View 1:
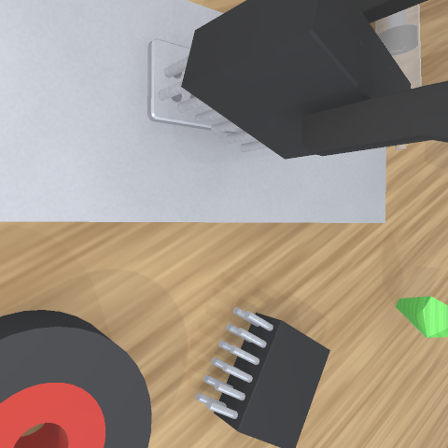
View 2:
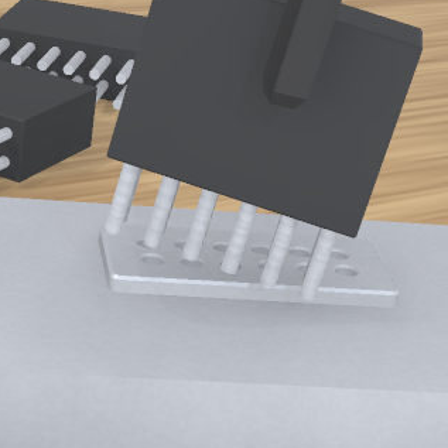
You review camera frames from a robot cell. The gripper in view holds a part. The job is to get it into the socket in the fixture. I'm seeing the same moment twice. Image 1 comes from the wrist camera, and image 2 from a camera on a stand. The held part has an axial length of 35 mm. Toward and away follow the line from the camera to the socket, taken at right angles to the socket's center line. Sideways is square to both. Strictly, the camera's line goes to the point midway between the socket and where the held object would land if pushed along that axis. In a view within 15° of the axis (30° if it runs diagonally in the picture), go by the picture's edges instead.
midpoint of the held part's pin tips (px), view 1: (208, 113)
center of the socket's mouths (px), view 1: (224, 93)
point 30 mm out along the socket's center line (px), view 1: (335, 41)
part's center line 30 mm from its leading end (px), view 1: (341, 71)
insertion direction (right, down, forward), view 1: [-0.51, -0.01, 0.86]
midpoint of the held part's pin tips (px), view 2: (211, 257)
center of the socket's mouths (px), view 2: (246, 256)
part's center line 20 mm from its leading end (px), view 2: (258, 110)
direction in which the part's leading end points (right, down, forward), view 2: [-0.27, 0.91, 0.31]
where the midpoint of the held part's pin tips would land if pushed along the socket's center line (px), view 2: (208, 274)
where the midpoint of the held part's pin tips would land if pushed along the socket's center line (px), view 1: (202, 116)

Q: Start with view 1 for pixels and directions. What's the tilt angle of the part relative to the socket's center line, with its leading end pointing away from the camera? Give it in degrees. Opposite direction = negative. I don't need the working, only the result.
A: -9

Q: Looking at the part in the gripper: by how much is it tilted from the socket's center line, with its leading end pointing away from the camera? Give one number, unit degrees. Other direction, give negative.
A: -9

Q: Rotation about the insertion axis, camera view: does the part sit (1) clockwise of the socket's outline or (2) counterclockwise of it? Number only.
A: 1

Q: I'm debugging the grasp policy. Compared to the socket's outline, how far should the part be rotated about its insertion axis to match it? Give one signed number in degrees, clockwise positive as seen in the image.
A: -17°

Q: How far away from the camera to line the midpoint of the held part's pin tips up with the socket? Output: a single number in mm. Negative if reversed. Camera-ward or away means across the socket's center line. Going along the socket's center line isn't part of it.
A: 8.2

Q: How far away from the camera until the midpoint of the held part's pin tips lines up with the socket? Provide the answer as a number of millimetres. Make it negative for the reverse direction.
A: 8.2

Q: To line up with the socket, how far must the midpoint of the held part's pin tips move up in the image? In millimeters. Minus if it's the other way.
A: 2.8

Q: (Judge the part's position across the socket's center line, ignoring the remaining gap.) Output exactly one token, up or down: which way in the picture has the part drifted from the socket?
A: down

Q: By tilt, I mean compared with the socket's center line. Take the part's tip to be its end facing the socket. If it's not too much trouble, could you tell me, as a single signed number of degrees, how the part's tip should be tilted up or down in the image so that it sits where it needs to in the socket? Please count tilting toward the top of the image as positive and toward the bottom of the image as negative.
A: -4°

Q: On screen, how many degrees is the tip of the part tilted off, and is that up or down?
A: 4°, up

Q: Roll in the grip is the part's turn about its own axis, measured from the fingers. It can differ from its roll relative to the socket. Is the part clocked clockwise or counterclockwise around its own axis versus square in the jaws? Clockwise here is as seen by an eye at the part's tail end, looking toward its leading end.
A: clockwise

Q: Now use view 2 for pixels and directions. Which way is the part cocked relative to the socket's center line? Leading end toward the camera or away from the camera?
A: toward

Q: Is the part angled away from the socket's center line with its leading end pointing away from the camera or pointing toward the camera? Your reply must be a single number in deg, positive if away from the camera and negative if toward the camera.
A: -3
